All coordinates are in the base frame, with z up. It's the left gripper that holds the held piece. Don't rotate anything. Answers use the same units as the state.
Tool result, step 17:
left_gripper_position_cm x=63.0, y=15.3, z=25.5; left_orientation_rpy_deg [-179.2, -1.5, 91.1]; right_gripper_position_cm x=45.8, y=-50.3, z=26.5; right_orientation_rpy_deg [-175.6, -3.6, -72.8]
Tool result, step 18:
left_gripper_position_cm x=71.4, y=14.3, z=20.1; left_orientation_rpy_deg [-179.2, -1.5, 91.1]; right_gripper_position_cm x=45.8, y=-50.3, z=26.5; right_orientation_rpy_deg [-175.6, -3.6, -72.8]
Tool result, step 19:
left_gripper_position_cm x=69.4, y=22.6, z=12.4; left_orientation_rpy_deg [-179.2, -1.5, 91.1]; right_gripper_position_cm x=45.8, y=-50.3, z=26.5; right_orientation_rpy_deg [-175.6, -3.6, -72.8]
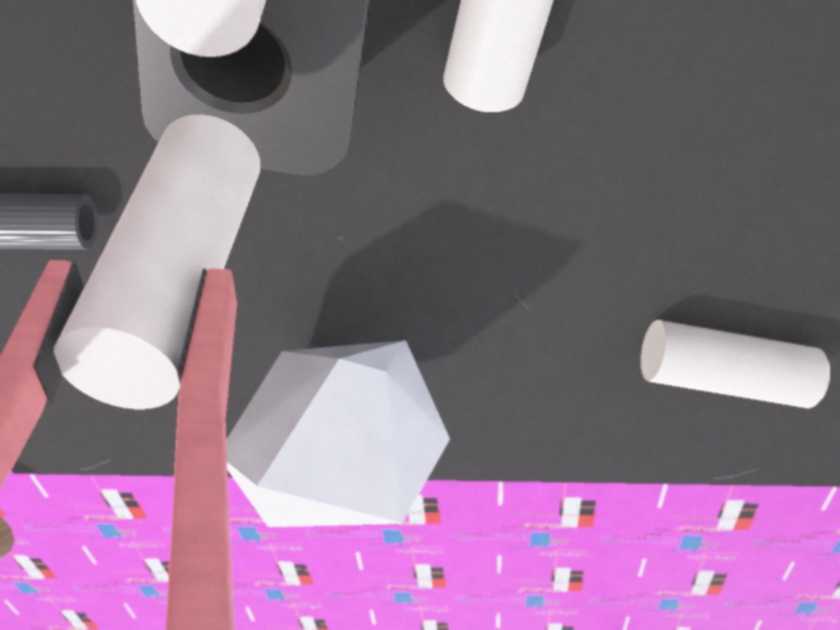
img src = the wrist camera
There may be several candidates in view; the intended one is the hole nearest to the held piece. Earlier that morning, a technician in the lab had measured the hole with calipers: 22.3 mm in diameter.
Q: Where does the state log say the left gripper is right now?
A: x=69.4, y=22.6, z=12.4
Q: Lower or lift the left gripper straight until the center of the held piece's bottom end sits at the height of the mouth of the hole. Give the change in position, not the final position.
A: x=0.0, y=0.0, z=-2.1
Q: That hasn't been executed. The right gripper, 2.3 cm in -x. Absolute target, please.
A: x=43.5, y=-50.3, z=26.5
